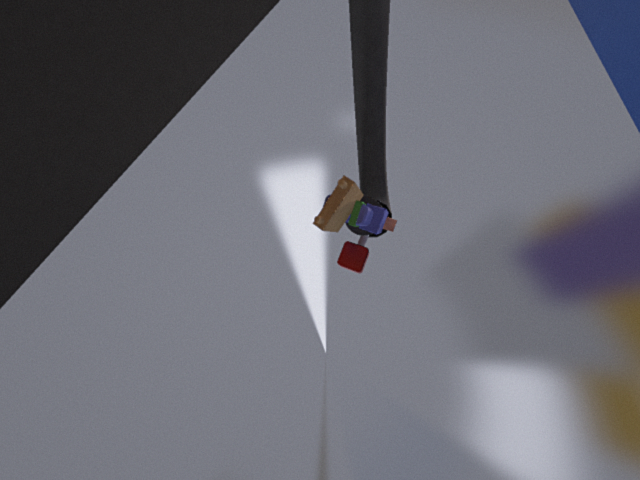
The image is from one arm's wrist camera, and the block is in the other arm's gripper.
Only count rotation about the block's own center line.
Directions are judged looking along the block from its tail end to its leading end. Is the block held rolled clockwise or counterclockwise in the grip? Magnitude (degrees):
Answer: 15° counterclockwise
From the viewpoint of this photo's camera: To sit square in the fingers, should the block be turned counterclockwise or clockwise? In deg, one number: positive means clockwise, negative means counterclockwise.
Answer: -15
